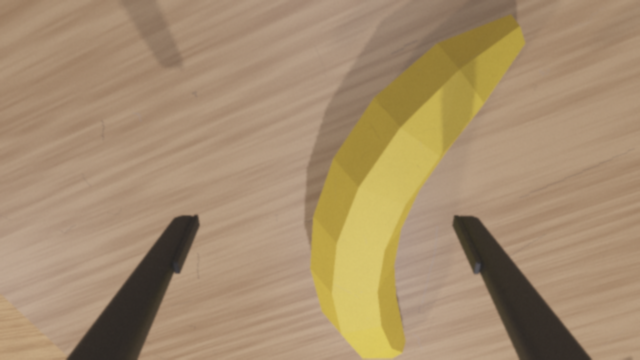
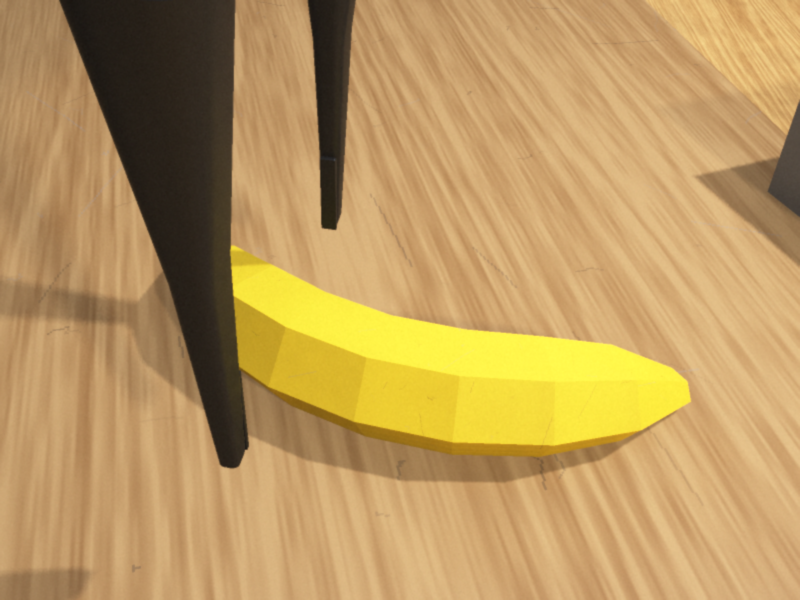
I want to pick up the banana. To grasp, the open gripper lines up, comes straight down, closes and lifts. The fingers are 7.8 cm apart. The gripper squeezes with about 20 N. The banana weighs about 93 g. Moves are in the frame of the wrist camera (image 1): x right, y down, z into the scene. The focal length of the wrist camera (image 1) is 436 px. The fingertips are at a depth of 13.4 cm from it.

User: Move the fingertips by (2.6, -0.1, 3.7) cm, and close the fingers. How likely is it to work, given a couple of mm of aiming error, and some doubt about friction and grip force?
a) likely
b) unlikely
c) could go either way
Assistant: a

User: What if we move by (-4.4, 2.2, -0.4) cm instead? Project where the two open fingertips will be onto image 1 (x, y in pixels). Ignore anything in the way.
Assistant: (46, 294) and (308, 294)

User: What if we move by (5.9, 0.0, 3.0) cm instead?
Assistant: (379, 212) and (586, 212)

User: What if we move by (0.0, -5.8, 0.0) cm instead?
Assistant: (199, 33) and (452, 33)
